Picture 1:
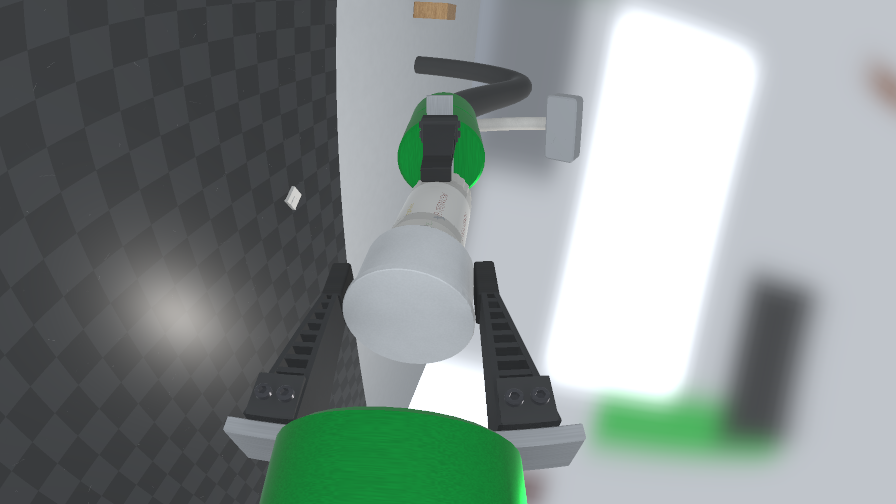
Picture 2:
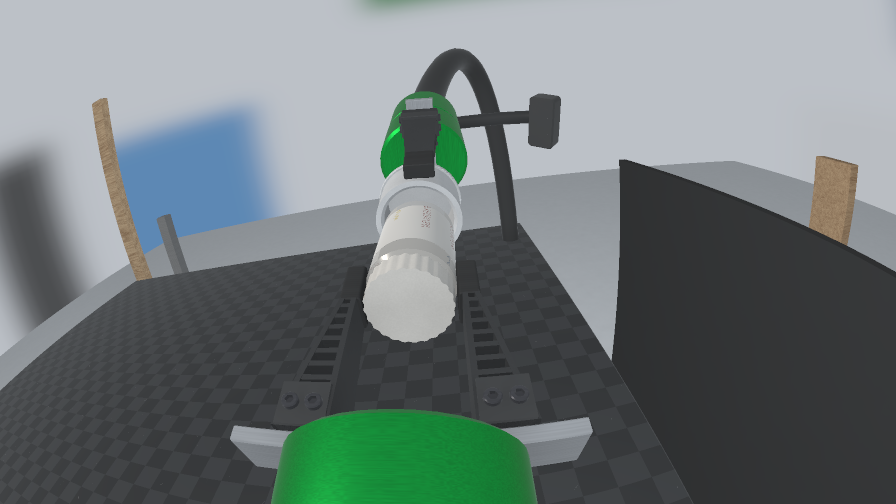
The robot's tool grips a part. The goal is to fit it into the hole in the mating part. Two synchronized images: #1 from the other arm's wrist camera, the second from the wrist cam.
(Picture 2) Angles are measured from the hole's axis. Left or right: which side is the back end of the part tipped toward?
Left
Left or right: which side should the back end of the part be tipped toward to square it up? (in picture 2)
Right
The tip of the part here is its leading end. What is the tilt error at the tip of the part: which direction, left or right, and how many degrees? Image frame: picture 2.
Right, 2°
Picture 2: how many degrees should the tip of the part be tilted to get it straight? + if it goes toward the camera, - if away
+2°
